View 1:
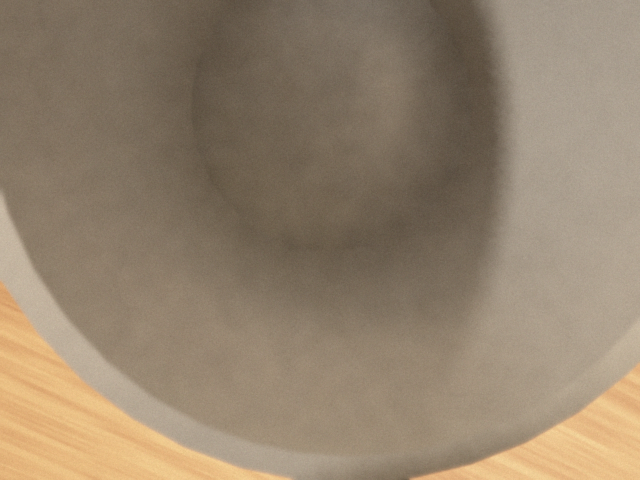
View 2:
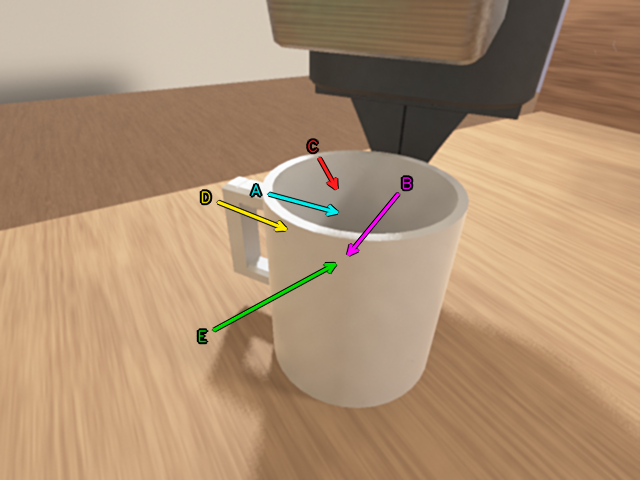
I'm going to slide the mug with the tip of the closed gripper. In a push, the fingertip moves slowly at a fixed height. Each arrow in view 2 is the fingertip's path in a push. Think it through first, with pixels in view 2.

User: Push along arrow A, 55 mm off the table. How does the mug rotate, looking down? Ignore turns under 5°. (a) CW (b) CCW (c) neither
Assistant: Center of mass: (342, 278)
Path: (269, 194) to (336, 212)
Looking along the push, its line passes 20 mm left of the center of mass.
Pushing on the left turns it clockwise.
Answer: a
